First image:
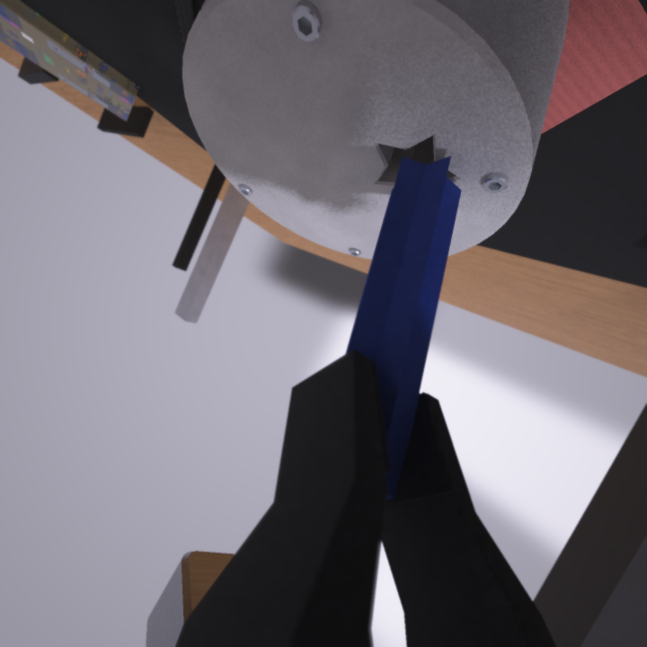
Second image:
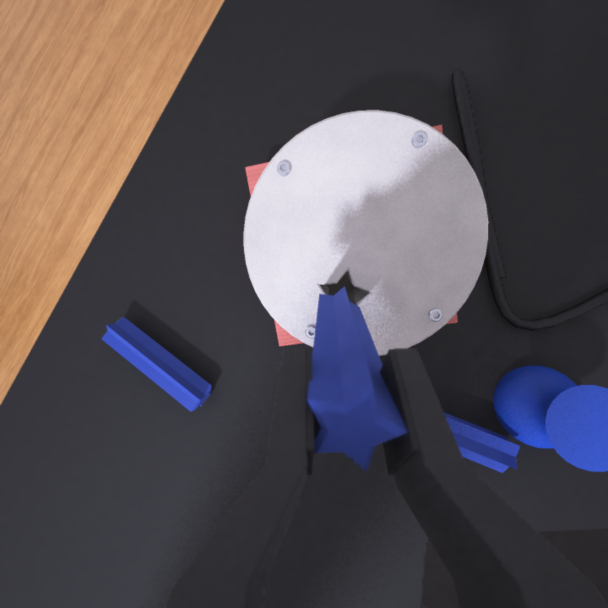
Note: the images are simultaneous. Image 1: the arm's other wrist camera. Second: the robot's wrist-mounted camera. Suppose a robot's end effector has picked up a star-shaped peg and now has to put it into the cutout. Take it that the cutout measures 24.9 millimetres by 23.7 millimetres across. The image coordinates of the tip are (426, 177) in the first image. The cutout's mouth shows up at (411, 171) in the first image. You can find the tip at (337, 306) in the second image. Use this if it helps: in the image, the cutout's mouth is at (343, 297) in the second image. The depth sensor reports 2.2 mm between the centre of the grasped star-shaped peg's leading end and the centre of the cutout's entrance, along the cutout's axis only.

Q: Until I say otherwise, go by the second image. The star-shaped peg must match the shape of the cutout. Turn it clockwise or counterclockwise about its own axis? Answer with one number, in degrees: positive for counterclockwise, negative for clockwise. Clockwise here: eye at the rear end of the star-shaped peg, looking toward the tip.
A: 10
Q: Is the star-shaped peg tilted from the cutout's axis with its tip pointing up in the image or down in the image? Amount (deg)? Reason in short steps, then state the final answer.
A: Tip at (337, 306)
50 mm back along its center line: (342, 351)
If it were straight, that would be at (341, 336)
The difference has a component of 15.2 px down in the image
At about 3.12 px/mm, that's 15.2 / 3.12 = 4.9 mm
Its rear end leans asin(4.9 / 50) = 6° that way, so its tip points up in the image
So: Up, 6°
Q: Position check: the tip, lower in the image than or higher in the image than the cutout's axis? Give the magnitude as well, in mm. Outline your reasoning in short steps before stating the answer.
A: Tip at (337, 306), cutout at (343, 297)
Gap along the axis ≈ 2.2 mm
Pushed straight in, it lands at (337, 305)
Its miss has a component of 8.3 px down in the image
Scale that way ≈ 2.02 px/mm
Offset = 8.3 / 2.02 = 4.1 mm
So: Lower, 4.1 mm
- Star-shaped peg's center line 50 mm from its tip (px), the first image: (386, 337)
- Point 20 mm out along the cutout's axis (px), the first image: (391, 229)
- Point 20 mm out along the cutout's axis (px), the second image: (345, 304)
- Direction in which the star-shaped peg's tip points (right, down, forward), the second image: [0.08, -0.27, 0.96]
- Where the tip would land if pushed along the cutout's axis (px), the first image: (428, 171)
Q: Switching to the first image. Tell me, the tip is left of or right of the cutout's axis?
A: Right
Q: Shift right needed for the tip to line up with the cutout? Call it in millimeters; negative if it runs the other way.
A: -4.9
